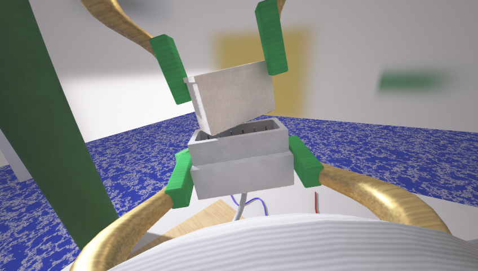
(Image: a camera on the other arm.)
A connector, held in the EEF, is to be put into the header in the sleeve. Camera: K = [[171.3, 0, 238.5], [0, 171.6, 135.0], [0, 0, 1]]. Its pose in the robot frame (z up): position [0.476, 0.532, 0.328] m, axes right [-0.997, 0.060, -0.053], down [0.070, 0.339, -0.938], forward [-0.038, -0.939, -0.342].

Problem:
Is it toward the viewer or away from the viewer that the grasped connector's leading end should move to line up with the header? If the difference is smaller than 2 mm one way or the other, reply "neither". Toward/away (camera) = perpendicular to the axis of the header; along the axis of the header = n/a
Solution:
toward
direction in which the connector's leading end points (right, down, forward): [0.19, 0.90, 0.38]
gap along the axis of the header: 3.4 mm
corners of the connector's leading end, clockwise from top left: (199, 129), (259, 107), (276, 109), (212, 136)
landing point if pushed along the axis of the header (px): (240, 125)
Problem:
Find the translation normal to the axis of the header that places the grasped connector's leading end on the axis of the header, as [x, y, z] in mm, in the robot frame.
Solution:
[2.3, 5.3, -0.3]
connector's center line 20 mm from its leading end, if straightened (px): (233, 78)
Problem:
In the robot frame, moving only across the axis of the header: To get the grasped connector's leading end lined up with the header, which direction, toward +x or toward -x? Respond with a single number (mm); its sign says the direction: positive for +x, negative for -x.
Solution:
2.3
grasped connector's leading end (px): (239, 119)
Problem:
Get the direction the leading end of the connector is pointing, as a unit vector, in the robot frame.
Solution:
[-0.14, -0.04, -0.99]
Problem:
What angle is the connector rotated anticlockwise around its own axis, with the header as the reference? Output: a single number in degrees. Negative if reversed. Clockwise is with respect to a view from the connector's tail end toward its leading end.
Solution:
30
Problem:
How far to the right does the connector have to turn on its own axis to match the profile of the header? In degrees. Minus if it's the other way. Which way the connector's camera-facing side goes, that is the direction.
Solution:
-30
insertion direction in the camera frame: [0.14, 0.92, 0.36]
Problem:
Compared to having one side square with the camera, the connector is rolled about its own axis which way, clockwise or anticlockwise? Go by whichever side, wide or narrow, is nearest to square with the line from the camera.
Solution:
anticlockwise
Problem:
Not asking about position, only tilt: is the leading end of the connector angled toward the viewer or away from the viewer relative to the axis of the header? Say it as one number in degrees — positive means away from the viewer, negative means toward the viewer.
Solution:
1
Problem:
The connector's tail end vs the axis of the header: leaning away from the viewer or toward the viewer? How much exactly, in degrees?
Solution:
toward, 1°
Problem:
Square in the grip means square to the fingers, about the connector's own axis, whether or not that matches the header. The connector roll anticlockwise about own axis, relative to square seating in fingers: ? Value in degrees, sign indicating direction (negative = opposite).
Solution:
31
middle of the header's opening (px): (236, 129)
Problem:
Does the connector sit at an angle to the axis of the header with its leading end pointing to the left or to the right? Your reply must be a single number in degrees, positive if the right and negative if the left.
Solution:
3
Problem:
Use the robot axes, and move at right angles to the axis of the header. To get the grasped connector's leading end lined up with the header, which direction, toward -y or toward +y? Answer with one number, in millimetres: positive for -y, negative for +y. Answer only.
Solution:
-5.3
